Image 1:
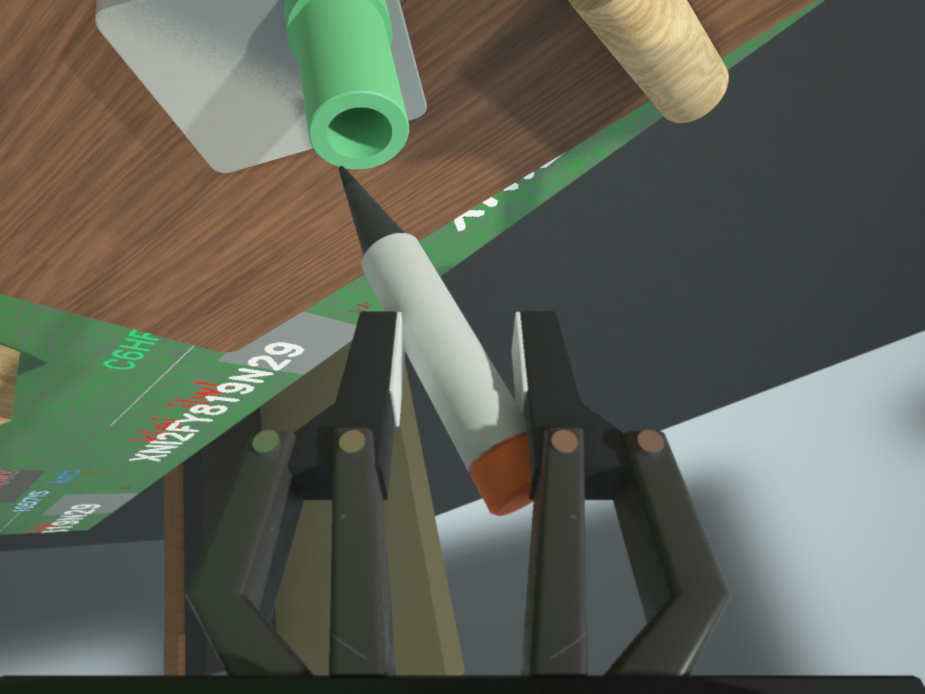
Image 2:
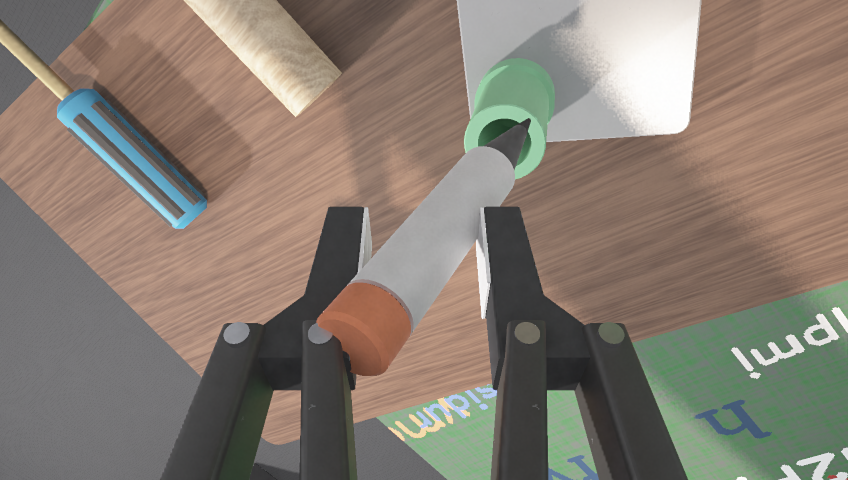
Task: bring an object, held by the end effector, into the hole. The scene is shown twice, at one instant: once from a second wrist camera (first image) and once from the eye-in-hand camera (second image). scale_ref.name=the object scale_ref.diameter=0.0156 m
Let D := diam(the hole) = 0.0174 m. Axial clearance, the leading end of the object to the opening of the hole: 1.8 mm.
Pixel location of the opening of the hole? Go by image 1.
(360, 134)
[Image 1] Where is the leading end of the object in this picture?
(341, 168)
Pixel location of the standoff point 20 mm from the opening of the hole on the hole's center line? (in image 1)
(371, 192)
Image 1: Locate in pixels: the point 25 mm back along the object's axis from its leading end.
(375, 228)
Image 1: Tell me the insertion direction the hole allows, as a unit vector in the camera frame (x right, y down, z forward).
[-0.21, -0.89, 0.41]
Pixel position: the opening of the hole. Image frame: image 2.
(504, 144)
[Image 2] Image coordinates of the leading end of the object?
(528, 120)
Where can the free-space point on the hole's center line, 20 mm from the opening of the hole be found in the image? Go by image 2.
(498, 169)
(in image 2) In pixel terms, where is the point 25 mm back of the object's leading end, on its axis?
(500, 155)
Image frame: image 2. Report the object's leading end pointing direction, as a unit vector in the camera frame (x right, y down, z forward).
[0.45, -0.55, 0.70]
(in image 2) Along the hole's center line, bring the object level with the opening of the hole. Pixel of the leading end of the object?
(529, 118)
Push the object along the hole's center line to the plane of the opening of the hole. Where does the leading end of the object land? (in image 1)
(340, 163)
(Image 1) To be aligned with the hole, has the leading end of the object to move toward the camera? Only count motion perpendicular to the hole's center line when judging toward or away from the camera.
yes
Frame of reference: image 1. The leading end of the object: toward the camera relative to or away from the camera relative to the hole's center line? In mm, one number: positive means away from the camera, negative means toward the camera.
9.5
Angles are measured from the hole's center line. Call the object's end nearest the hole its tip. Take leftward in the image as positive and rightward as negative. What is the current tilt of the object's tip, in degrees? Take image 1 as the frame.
14°
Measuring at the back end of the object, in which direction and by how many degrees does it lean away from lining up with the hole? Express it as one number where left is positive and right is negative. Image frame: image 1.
-14°
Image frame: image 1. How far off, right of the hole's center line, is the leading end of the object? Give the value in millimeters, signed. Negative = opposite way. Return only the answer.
-6.7
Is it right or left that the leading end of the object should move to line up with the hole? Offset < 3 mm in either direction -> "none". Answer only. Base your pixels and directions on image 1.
right
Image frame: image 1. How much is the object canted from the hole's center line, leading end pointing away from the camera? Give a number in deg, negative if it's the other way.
6
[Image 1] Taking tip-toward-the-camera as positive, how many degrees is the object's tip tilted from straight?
-6 degrees
